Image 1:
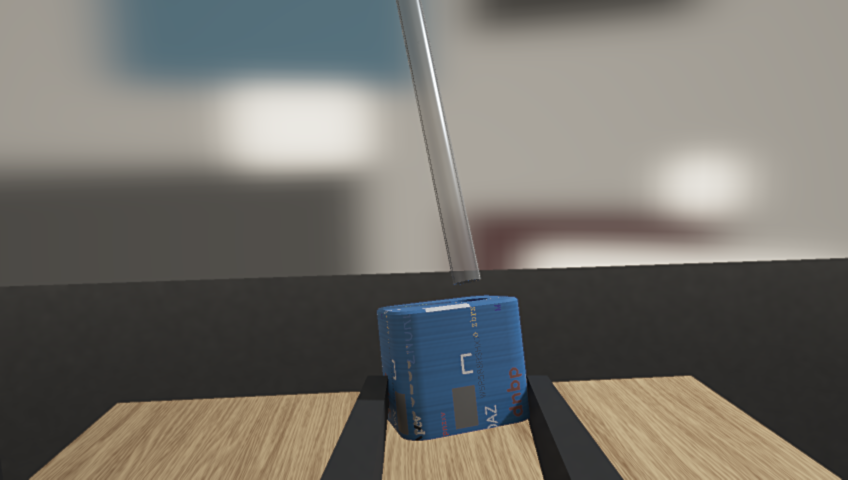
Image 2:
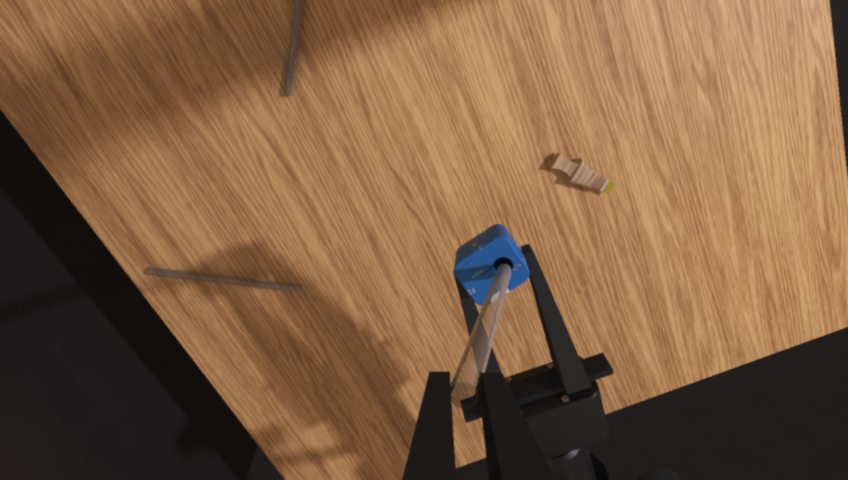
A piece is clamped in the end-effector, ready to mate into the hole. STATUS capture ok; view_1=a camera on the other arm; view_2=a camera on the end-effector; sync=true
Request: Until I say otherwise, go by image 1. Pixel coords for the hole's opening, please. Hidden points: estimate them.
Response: [468, 300]
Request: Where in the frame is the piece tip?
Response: [467, 281]
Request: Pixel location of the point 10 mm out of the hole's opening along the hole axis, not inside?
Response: [464, 266]
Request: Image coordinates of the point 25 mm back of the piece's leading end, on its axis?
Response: [449, 199]
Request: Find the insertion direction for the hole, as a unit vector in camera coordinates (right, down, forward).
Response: [0.10, 0.99, -0.06]
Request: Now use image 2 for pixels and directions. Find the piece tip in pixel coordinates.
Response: [504, 271]
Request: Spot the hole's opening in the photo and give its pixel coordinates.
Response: [503, 266]
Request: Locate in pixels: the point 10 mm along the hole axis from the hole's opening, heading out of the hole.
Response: [504, 272]
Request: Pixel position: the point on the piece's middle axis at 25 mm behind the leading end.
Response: [500, 281]
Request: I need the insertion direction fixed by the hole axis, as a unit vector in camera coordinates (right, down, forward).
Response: [0.09, -0.25, 0.96]
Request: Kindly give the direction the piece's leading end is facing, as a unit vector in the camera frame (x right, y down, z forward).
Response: [0.22, -0.16, 0.96]
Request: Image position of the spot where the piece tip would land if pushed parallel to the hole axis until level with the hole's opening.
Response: [503, 268]
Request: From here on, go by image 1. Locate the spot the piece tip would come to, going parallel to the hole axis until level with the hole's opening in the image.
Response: [468, 300]
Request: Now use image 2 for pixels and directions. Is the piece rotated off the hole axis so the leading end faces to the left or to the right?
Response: right
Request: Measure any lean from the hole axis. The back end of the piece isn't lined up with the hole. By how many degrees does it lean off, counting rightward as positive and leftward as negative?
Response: -6°
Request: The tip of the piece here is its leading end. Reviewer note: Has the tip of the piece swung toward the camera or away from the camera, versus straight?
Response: The tip has swung 7° away from the camera.
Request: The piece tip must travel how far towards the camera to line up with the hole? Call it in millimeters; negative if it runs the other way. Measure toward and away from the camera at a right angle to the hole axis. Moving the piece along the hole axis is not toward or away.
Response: 0.8
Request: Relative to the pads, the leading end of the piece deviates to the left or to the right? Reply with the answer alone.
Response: right
